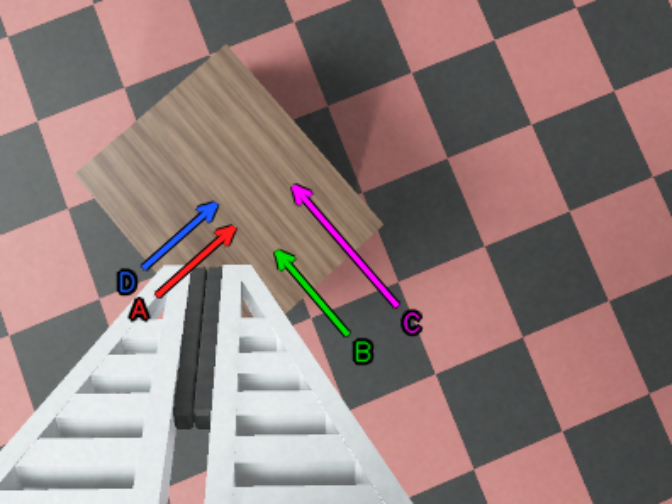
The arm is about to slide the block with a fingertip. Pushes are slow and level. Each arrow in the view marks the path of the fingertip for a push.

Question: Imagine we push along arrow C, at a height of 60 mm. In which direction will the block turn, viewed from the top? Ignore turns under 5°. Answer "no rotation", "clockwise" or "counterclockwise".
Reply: counterclockwise
